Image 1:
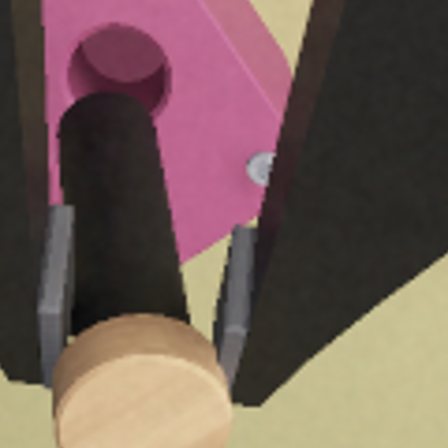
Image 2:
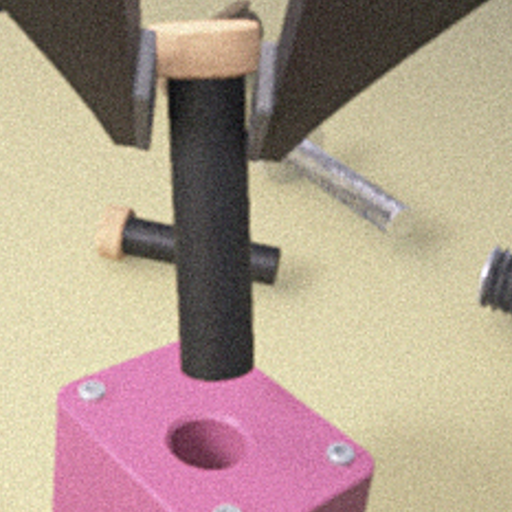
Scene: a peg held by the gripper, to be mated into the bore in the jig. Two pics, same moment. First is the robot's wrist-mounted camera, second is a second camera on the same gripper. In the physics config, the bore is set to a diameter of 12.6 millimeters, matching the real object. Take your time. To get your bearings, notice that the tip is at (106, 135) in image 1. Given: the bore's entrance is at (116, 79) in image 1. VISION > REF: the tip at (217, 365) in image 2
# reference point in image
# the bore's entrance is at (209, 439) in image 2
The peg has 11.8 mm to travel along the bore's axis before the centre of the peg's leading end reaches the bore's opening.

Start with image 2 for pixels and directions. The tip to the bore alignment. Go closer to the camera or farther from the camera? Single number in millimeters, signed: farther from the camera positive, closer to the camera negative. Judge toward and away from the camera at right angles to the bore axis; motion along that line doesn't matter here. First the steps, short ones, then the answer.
Image 2: tip at (217, 365), bore at (209, 439)
Image 1: tip at (106, 135), bore at (116, 79)
Let g be the gap along the axis, d the offset away from image 2's camera, and s the offset to the right in image 2
s ≈ -0.1 mm
In image 2 it looks 11.5 mm out along the axis: 0.77 g + 0.63 d = 11.5
In image 1 it looks 6.8 mm out along the axis: 0.27 g + 0.96 d + 0.07 s = 6.8
Solving: g = 11.9 mm, d = 3.8 mm
=> -3.8
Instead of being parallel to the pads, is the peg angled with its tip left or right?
right
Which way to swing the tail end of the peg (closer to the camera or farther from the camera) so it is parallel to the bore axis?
closer
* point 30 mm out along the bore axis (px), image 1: (100, 153)
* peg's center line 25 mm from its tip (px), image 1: (121, 251)
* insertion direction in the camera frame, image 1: [-0.03, -0.47, 0.88]
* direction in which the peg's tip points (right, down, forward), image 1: [-0.14, -0.64, 0.75]
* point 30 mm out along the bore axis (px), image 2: (228, 279)
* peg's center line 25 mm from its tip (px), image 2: (211, 215)
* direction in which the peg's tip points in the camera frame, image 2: [0.02, 0.98, 0.21]
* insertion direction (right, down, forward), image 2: [-0.13, 0.91, 0.39]
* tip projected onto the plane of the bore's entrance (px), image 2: (210, 425)
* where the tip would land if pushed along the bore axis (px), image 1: (112, 108)
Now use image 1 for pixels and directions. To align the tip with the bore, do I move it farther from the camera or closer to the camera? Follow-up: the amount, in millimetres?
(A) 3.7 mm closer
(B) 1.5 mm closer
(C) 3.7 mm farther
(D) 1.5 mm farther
A
